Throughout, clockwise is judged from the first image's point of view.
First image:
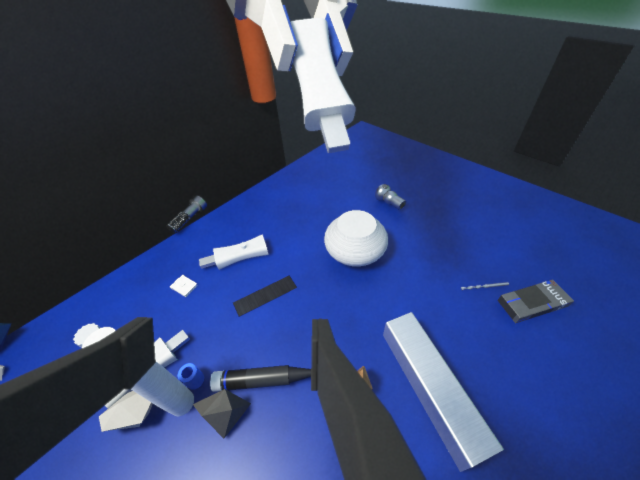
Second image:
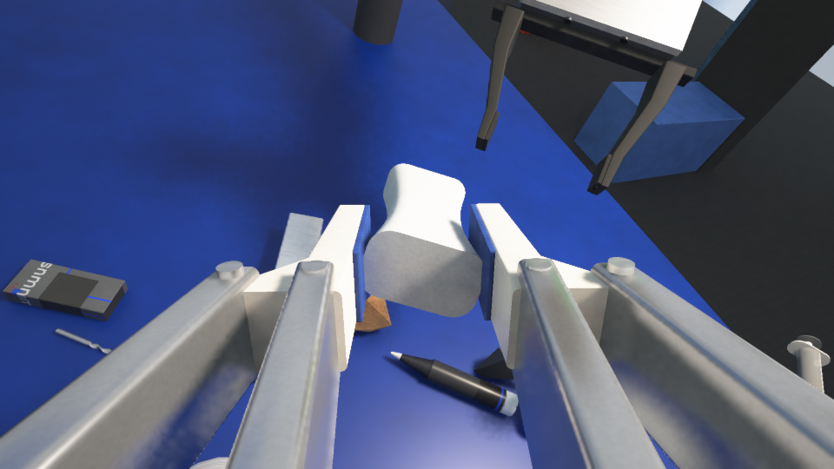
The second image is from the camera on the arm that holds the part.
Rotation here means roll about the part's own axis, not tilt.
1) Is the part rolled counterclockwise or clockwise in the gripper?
Counterclockwise
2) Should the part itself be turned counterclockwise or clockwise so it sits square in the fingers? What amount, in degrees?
Clockwise, 17°
